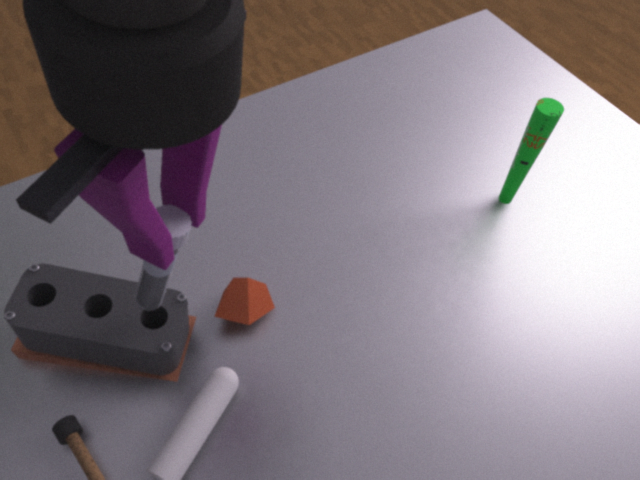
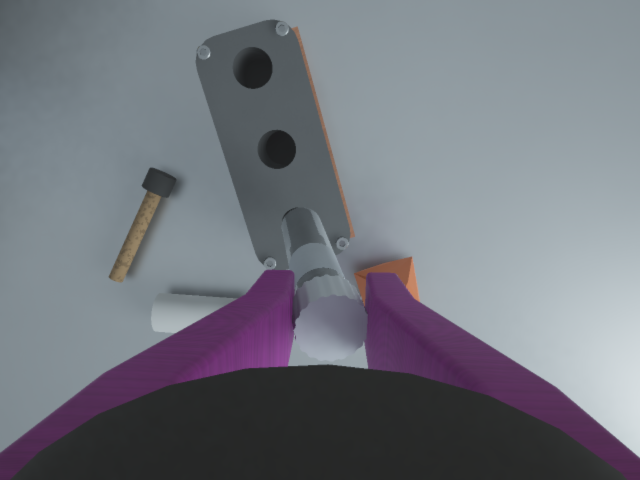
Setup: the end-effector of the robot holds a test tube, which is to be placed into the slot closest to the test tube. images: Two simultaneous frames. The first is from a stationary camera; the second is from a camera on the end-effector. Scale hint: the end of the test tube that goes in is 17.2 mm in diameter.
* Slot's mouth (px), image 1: [154, 317]
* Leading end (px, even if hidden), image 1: [148, 299]
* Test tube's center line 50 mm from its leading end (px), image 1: [160, 256]
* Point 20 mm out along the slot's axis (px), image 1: [151, 303]
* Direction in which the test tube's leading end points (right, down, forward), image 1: [-0.37, 0.57, 0.74]
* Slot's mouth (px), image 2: [299, 225]
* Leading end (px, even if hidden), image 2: [301, 225]
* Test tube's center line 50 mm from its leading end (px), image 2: [316, 275]
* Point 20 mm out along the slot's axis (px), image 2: [297, 234]
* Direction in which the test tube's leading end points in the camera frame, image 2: [-0.14, -0.37, 0.92]
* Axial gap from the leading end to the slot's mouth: 18.9 mm
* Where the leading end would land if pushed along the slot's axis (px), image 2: [302, 218]
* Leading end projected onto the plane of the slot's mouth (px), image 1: [150, 312]
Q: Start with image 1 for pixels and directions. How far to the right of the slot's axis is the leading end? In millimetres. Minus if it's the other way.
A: -1.6
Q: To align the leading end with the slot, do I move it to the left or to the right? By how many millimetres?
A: Right, 1.6 mm
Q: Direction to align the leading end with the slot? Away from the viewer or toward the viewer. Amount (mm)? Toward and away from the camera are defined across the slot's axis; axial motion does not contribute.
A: Toward, 3.6 mm
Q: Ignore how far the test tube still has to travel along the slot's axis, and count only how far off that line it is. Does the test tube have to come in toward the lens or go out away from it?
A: in
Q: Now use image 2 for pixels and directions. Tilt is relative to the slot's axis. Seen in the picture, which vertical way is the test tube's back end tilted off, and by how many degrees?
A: Down, 10°
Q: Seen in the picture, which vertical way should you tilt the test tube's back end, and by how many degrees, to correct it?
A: Up, 10°
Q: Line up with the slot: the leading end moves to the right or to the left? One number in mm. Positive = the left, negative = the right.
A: 1.6
